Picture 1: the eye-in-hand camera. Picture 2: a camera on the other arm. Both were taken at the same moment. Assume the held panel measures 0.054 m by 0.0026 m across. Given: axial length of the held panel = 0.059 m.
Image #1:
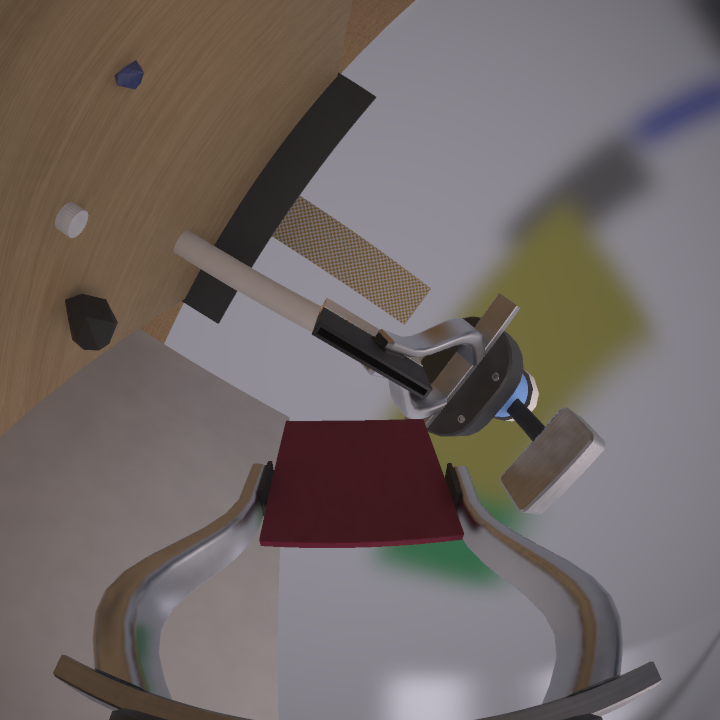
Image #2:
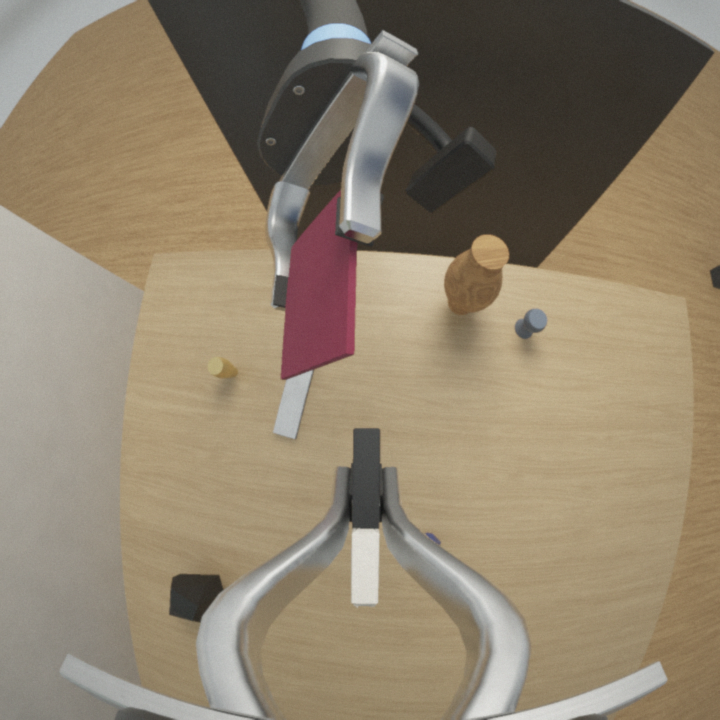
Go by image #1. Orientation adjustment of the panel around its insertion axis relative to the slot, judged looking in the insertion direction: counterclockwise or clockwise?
clockwise
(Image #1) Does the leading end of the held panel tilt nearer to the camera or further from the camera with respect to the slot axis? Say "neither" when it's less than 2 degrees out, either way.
neither
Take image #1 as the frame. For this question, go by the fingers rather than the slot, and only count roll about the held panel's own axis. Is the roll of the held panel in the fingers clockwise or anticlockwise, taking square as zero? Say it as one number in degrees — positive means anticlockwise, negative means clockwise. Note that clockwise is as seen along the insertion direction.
0
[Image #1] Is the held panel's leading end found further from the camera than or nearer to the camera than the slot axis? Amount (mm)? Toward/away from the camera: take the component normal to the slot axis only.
16.1 mm further
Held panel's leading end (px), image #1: [354, 422]
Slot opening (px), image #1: [374, 363]
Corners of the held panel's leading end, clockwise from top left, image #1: [286, 420], [423, 418], [422, 423], [286, 425]
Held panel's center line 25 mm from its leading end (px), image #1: [357, 463]
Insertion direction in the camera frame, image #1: [-0.02, -0.39, 0.92]
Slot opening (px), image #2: [366, 432]
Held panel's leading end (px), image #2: [309, 369]
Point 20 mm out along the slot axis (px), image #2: [367, 371]
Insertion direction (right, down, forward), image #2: [-0.01, 0.97, -0.23]
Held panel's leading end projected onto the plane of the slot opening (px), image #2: [307, 431]
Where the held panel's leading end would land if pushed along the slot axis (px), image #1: [354, 398]
